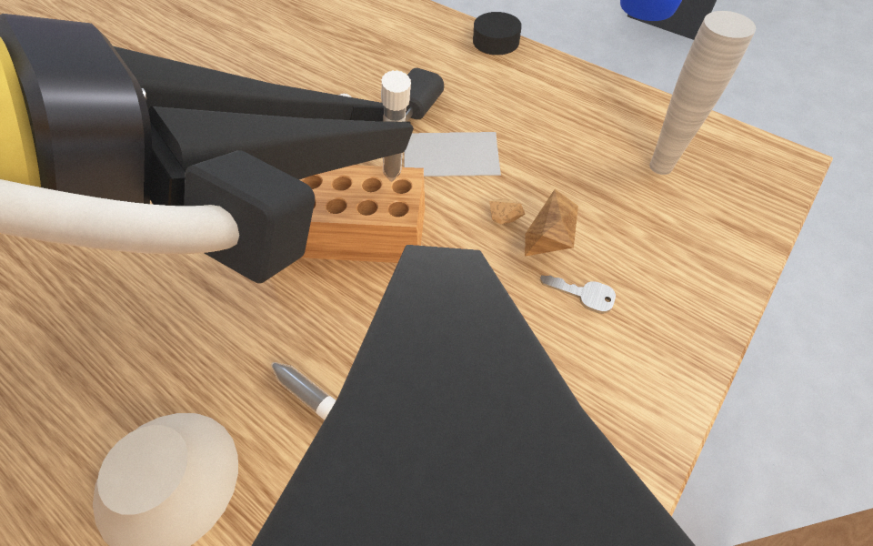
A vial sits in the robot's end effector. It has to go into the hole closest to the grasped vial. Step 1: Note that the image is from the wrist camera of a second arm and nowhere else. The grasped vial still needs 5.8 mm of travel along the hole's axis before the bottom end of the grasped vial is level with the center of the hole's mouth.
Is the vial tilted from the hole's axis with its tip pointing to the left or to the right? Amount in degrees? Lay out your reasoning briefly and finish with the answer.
Tip at [391, 179]
50 mm back along its center line: [394, 123]
If it were straight, that would be at [383, 112]
The difference has a component of 9.0 px to the right
At about 1.91 px/mm, that's 9.0 / 1.91 = 4.7 mm
Its upper end leans asin(4.7 / 50) = 5° that way, so its tip points to the left
Answer: 5° left
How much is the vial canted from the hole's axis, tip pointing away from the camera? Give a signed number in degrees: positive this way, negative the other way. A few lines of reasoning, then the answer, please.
If it were straight, the vial would be seen about 45° from end-on
It's seen about 35° from end-on
Its upper end leans 45 - 35 = 10° nearer to the camera, so its tip points further from the camera
Answer: 10
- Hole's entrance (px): [401, 185]
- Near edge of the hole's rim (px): [402, 192]
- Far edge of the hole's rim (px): [400, 178]
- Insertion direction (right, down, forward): [0.01, 0.56, 0.83]
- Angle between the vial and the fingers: 64°
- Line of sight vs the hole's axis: 44°
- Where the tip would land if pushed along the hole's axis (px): [392, 186]
